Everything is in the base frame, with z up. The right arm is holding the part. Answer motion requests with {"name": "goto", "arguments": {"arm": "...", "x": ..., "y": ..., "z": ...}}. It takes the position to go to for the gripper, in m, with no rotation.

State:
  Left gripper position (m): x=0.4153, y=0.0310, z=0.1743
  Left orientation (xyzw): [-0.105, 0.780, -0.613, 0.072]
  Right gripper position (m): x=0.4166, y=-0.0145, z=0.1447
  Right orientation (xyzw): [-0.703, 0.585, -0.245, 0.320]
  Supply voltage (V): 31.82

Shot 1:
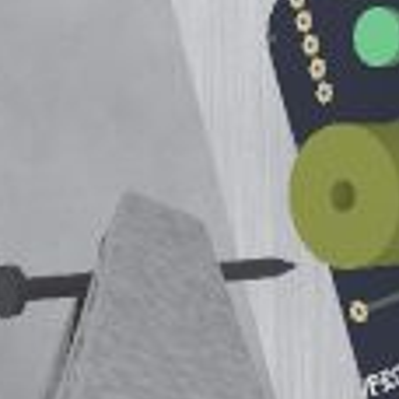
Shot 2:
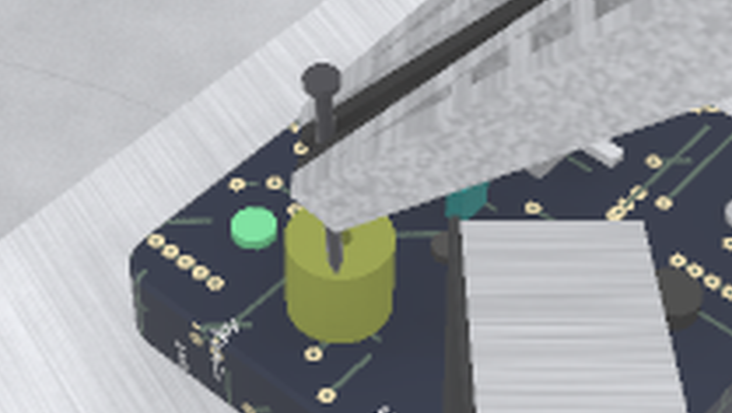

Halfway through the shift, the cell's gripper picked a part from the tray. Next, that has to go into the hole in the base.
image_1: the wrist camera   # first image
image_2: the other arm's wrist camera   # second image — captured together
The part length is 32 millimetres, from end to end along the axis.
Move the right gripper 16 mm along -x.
{"name": "goto", "arguments": {"arm": "right", "x": 0.4006, "y": -0.0145, "z": 0.1447}}
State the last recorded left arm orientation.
[-0.105, 0.780, -0.613, 0.072]
